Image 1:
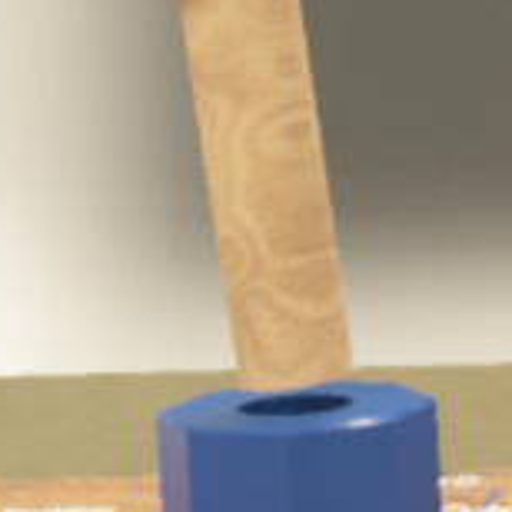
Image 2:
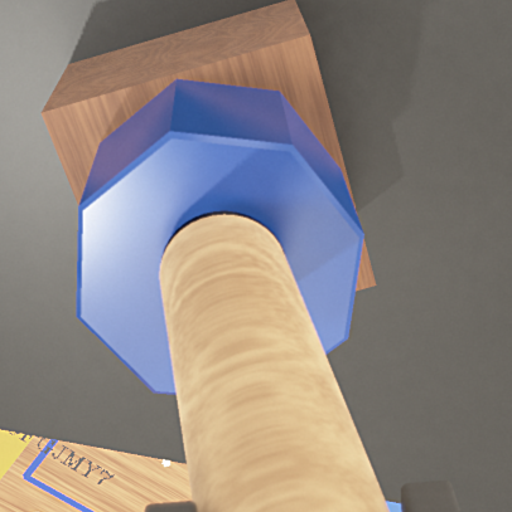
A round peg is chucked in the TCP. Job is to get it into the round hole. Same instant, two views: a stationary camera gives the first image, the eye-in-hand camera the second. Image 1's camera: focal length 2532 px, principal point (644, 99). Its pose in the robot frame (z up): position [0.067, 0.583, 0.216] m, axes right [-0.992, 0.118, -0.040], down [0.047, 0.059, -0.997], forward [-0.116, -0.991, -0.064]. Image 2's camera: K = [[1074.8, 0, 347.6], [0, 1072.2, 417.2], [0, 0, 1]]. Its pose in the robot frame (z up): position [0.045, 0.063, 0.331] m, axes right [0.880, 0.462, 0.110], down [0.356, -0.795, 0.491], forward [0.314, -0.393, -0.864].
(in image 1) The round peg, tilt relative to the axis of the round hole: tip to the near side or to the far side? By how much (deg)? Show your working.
If it were straight, the round peg would be seen about 80° from end-on
It's seen about 80° from end-on
Its tail end leans 80 - 80 = 0°
So: 0°
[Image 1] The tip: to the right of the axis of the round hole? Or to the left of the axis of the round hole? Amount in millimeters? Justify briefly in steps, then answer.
Tip at (297, 377), round hole at (295, 404)
Gap along the axis ≈ 6.9 mm
Pushed straight in, it lands at (298, 405)
Its miss has a component of 3.6 px right
Scale that way ≈ 4.27 px/mm
Offset = 3.6 / 4.27 = 0.8 mm
So: right, 0.8 mm
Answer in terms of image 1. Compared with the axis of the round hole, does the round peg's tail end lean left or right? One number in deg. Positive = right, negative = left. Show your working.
Tip at (297, 377)
50 mm back along its center line: (265, 168)
If it were straight, that would be at (287, 166)
The difference has a component of 21.7 px left
At about 4.31 px/mm, that's 21.7 / 4.31 = 5.0 mm
Its tail end leans asin(5.0 / 50) = 6° that way, so its tip points right
So: -6
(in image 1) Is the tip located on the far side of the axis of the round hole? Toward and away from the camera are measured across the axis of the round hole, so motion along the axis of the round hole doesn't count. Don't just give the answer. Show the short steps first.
Image 1: tip at (297, 377), round hole at (295, 404)
Image 2: tip at (224, 275), round hole at (224, 271)
Let g be the gap along the axis, d the offset away from image 1's camera, and s the offset to the right in image 1
s ≈ 0.8 mm
In image 1 it looks 6.5 mm out along the axis: 0.98 g + 0.18 d = 6.5
In image 2 it looks 0.8 mm out along the axis: 0.37 g + 0.85 d - 0.38 s = 0.8
Solving: g = 6.9 mm, d = -1.7 mm
So: no
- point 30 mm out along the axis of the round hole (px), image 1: (288, 279)
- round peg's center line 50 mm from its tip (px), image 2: (255, 389)
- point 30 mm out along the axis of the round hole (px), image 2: (225, 328)
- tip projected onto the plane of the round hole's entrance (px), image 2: (223, 263)
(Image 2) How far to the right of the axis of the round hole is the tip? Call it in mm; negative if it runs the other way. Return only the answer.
-0.1
